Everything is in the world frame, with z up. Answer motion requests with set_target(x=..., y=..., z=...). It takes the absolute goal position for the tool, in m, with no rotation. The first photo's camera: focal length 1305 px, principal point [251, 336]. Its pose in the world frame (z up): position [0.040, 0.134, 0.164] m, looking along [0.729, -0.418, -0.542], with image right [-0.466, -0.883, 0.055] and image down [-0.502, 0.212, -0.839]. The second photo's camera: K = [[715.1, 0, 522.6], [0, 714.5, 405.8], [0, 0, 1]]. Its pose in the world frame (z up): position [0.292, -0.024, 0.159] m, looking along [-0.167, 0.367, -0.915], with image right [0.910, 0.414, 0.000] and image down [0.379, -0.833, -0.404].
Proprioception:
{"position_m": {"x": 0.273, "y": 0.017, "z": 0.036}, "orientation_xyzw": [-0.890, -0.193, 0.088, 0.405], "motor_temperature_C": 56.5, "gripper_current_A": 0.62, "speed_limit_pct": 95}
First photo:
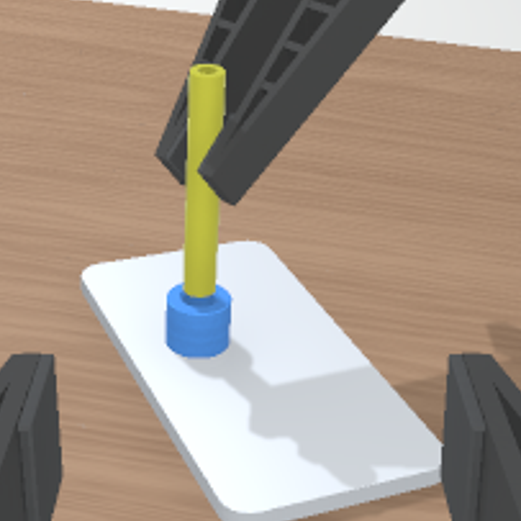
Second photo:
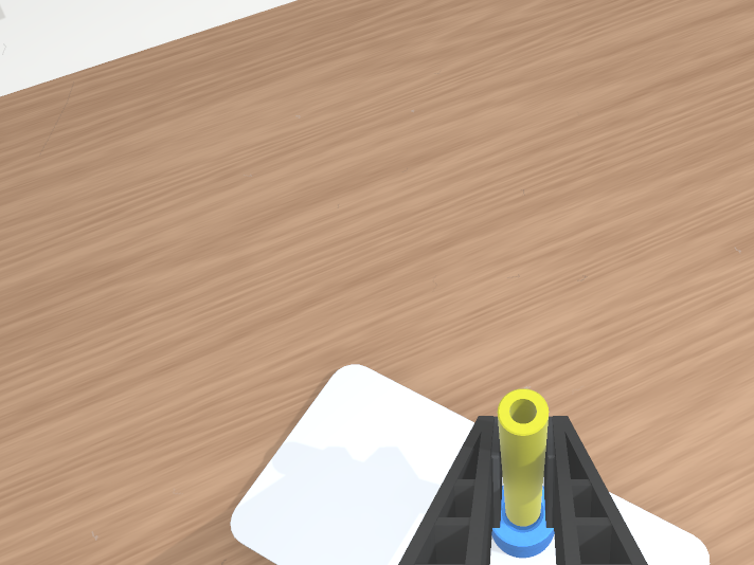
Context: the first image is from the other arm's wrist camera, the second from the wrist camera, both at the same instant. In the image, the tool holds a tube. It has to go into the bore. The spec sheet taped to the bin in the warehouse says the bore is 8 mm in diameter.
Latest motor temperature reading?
56.5 C
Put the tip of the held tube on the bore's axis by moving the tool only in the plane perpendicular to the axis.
set_target(x=0.273, y=0.017, z=0.036)
